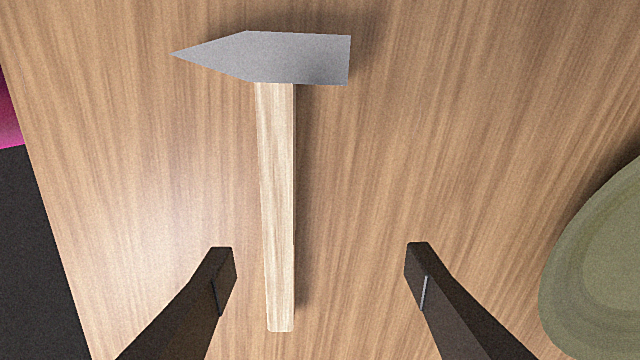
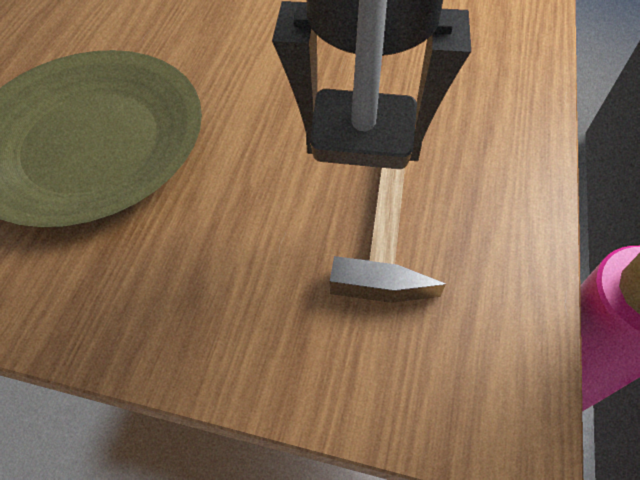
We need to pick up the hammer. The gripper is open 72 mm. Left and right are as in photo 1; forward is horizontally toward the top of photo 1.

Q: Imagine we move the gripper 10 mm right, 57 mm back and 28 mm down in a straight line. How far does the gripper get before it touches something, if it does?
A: All the way
